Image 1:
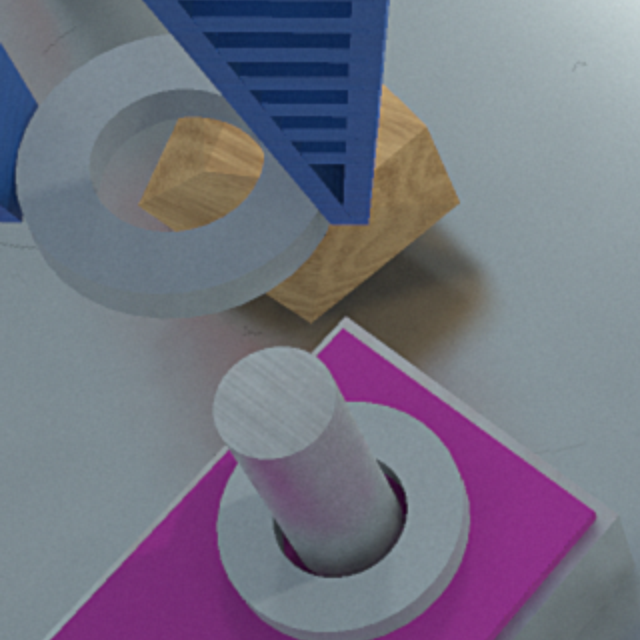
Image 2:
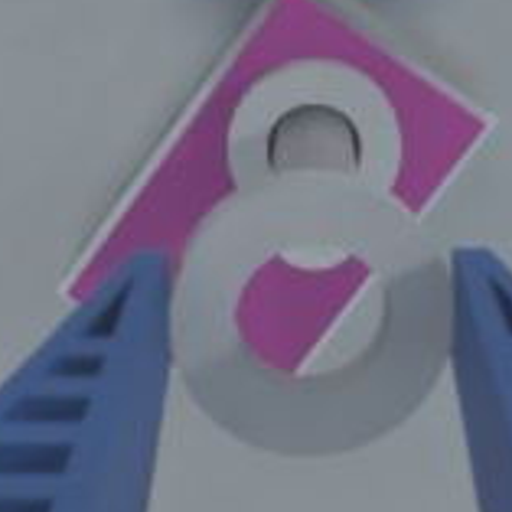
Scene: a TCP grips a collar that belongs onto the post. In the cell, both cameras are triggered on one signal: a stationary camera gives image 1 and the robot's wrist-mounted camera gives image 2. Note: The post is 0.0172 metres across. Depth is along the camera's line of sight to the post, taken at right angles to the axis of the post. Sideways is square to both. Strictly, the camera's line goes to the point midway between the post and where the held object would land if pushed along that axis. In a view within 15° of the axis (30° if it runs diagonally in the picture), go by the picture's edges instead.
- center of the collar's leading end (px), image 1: [185, 186]
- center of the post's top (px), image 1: [274, 402]
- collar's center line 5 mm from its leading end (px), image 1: [179, 165]
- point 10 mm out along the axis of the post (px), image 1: [257, 373]
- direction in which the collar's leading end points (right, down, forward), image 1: [-0.09, 0.52, 0.85]
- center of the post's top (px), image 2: [314, 225]
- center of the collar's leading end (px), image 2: [309, 302]
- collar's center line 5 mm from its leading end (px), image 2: [312, 317]
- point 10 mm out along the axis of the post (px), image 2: [314, 247]
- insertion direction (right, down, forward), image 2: [0.02, -0.19, 0.98]
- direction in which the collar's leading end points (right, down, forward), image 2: [-0.07, -0.12, 0.99]
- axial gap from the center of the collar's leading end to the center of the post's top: 49 mm
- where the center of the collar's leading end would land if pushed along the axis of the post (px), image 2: [309, 182]
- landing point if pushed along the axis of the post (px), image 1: [277, 349]

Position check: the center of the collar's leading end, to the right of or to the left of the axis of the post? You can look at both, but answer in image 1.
right

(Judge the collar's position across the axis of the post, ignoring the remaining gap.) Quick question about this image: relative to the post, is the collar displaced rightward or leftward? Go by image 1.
It's displaced rightward.

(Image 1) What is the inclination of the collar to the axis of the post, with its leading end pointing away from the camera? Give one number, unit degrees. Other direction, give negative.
0

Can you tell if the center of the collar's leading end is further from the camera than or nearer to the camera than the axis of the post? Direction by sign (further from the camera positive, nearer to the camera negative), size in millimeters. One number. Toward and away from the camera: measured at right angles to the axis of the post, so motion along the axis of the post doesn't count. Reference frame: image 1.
7

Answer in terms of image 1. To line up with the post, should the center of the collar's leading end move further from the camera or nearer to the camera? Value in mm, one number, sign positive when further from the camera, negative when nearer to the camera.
-7

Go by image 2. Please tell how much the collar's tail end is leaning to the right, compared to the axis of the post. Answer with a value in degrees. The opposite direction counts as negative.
5

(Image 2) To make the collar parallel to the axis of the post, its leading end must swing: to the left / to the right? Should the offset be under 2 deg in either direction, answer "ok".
right
